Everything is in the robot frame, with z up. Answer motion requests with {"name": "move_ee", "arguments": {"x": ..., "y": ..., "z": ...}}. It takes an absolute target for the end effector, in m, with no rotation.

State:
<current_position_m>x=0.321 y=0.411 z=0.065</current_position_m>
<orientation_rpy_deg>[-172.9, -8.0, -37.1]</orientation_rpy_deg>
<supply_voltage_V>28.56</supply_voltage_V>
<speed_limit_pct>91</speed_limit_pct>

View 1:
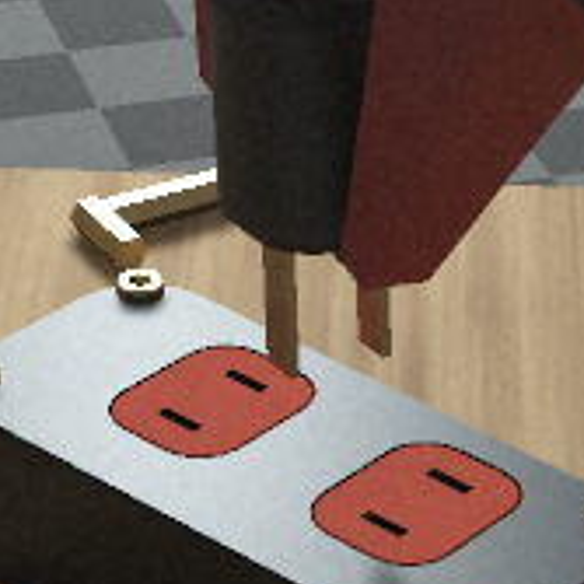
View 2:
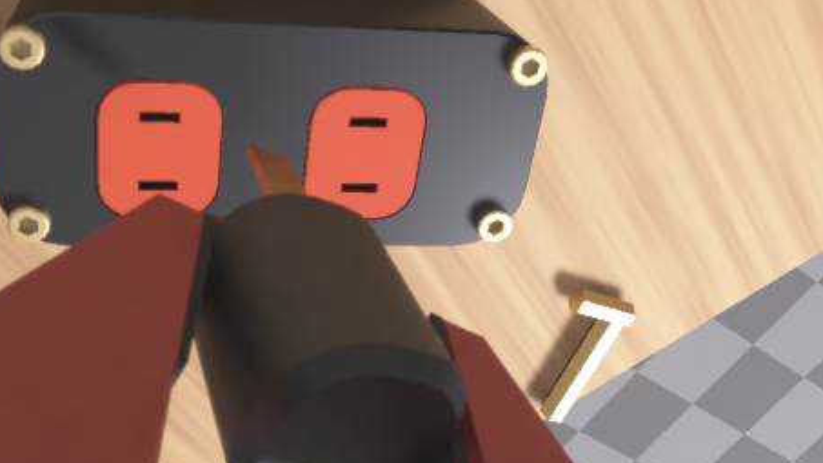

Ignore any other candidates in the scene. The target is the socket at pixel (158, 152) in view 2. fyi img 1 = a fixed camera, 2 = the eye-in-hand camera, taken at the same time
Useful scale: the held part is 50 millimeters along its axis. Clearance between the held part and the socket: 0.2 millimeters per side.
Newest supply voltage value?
28.56 V

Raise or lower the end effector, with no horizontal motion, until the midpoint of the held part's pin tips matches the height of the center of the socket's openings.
{"name": "move_ee", "arguments": {"x": 0.321, "y": 0.411, "z": 0.048}}
